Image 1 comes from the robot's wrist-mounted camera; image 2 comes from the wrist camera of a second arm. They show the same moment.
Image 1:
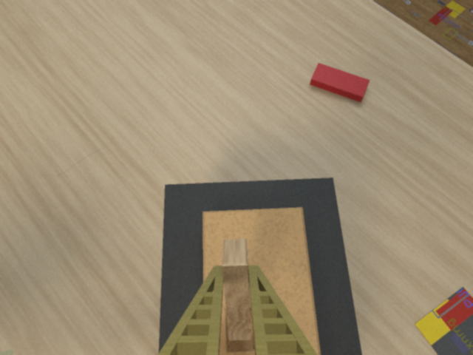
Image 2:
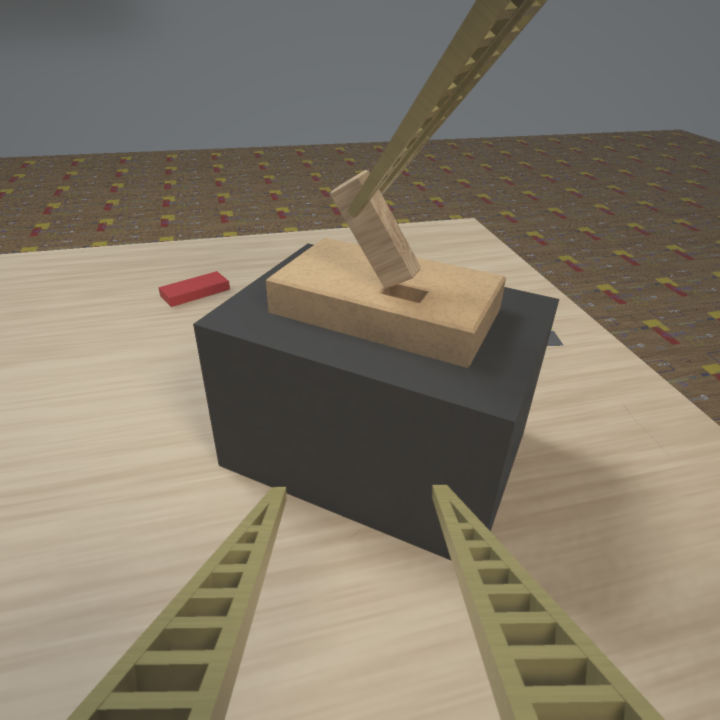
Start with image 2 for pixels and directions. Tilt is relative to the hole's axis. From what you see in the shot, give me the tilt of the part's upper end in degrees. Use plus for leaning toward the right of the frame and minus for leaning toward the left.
-33°

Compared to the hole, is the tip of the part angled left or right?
Right.

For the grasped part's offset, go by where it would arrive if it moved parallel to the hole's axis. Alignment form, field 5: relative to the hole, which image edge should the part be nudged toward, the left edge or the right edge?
Right edge

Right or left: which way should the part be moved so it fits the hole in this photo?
right

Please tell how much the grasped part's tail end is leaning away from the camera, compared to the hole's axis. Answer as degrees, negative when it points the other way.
12

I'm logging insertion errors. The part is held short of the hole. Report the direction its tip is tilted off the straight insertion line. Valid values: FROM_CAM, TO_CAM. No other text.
TO_CAM
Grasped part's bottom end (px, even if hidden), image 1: (240, 326)
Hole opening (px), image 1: (240, 329)
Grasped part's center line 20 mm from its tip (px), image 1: (238, 298)
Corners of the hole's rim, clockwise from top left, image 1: (226, 309), (251, 308), (254, 349), (227, 350)
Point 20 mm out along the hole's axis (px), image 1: (240, 327)
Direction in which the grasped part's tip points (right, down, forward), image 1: [0.05, 0.85, 0.52]
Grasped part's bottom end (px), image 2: (403, 279)
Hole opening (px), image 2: (404, 291)
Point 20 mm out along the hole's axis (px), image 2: (407, 251)
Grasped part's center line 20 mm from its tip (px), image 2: (382, 241)
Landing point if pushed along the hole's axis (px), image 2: (402, 290)
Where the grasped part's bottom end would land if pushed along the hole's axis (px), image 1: (239, 327)
